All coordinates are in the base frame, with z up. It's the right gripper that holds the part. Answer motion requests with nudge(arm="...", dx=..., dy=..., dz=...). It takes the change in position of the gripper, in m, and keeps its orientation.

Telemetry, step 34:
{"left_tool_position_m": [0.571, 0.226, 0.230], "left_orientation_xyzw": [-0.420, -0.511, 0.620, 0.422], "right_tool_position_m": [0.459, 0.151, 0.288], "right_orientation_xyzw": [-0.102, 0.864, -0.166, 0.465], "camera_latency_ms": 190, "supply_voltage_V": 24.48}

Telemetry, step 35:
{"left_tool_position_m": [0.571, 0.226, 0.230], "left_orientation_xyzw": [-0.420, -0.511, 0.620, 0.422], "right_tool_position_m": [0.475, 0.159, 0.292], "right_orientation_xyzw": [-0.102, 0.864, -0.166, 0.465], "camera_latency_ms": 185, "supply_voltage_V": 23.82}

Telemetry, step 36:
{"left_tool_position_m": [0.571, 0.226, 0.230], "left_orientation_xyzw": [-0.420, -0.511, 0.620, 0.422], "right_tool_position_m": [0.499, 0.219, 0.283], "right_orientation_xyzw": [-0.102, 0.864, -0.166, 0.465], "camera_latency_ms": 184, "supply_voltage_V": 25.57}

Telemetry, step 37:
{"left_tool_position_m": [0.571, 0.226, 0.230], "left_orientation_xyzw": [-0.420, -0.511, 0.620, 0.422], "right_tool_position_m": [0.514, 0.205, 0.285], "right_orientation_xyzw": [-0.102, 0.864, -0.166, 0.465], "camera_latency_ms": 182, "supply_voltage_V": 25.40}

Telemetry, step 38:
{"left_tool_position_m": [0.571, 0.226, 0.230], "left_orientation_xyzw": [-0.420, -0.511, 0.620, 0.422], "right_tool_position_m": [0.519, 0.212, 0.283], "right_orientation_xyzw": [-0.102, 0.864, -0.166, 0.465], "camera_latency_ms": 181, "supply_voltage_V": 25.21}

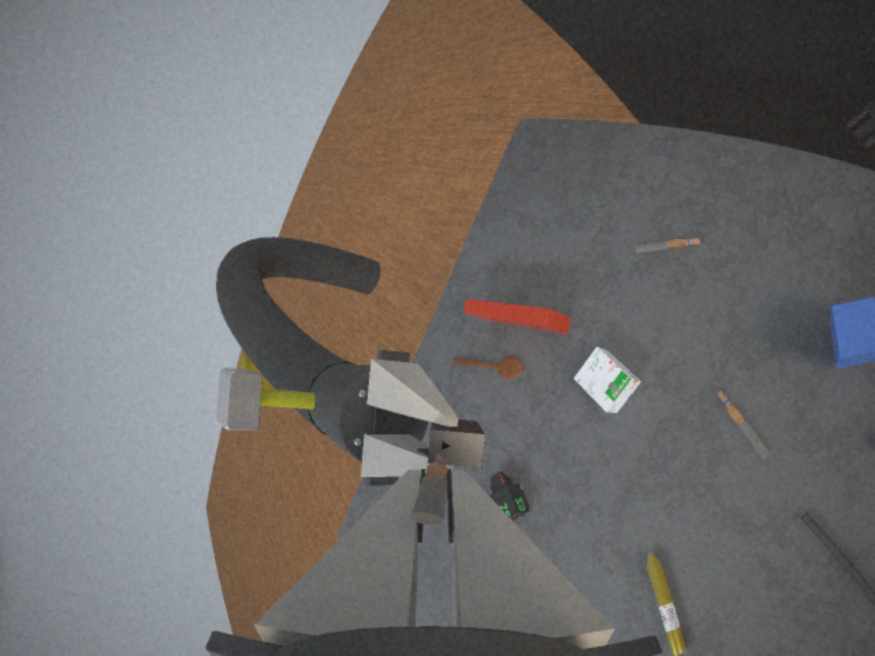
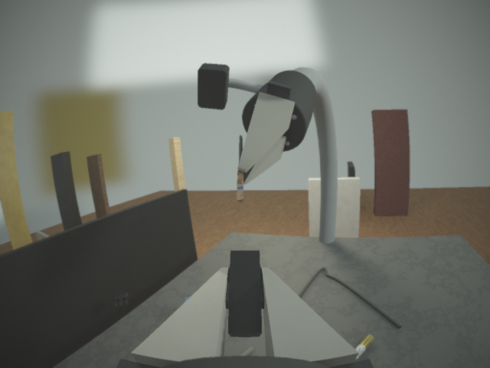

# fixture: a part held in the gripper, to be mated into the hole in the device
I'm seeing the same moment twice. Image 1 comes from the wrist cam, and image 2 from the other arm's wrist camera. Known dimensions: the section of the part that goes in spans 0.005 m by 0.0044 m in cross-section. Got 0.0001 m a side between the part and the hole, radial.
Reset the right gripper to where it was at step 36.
nudge(arm="right", dx=-0.020, dy=0.007, dz=0.000)
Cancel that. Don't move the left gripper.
nudge(arm="left", dx=0.000, dy=0.000, dz=0.000)
